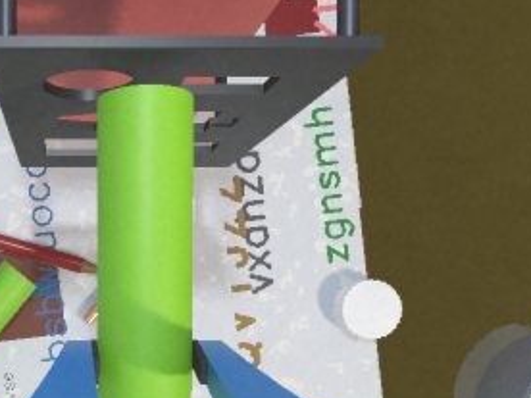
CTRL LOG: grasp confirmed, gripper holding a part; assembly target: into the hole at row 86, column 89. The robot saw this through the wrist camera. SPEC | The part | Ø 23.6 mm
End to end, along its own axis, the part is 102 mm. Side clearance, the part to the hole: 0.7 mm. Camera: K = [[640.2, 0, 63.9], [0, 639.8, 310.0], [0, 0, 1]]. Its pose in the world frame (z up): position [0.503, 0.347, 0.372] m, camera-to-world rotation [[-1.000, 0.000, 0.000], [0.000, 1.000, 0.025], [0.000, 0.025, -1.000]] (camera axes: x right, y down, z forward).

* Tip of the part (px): (144, 100)
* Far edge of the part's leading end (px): (142, 113)
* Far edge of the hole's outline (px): (91, 100)
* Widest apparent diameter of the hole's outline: 94 px
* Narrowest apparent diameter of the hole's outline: 31 px
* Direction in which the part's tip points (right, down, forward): [0.00, -1.00, -0.02]
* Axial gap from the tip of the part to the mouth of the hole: 7.3 mm
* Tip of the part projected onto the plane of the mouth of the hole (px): (144, 70)
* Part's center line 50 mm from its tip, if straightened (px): (144, 301)
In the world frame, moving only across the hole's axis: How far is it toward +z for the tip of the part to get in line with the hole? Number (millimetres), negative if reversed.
-12.0
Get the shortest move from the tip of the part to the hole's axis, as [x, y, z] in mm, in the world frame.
[13.2, 0.0, -12.0]
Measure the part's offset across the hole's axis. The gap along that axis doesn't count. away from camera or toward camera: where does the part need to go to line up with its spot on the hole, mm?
away from camera, 10.9 mm
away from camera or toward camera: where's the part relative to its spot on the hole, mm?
toward camera, 10.9 mm
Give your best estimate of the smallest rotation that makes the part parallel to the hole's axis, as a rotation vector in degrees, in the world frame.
[0, 0, 0]
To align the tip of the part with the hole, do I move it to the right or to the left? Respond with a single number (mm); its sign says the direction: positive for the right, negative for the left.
-14.1
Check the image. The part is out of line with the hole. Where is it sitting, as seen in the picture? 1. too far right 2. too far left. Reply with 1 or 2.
1
